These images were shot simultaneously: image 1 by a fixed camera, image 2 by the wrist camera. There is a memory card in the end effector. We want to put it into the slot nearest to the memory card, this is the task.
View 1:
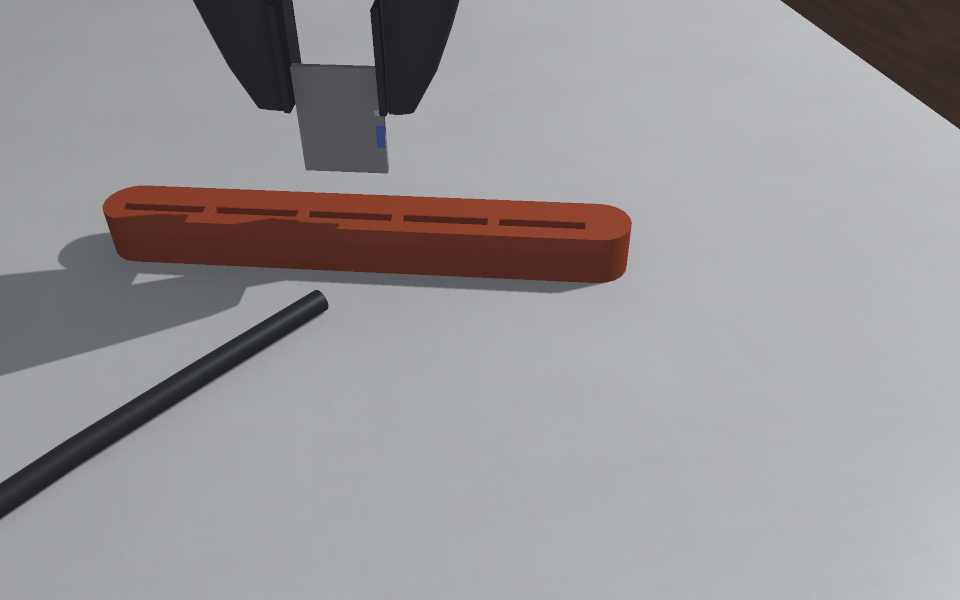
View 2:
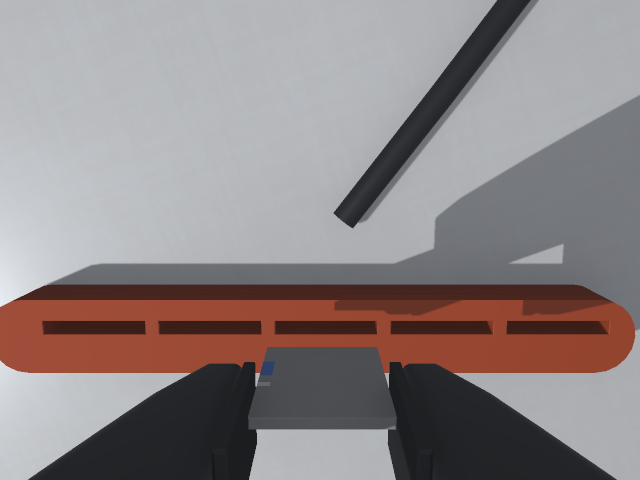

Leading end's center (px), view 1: [347, 170]
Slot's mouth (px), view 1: [349, 215]
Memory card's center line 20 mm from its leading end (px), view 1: [340, 107]
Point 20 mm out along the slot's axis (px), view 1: [342, 157]
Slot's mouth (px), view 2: [326, 327]
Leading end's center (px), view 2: [322, 351]
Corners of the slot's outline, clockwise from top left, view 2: [275, 321], [377, 321], [377, 334], [275, 334]
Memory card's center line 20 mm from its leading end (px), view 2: [322, 391]
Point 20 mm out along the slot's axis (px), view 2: [326, 358]
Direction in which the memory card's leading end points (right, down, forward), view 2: [0.00, -0.17, 0.99]
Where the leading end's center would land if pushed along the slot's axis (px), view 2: [322, 328]
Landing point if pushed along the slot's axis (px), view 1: [352, 215]
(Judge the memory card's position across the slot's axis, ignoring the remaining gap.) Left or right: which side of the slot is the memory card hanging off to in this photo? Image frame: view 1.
right
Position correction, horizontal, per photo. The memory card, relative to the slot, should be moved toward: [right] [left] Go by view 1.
Left
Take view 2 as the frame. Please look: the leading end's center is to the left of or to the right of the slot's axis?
Left
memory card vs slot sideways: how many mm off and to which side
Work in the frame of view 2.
1.0 mm, left
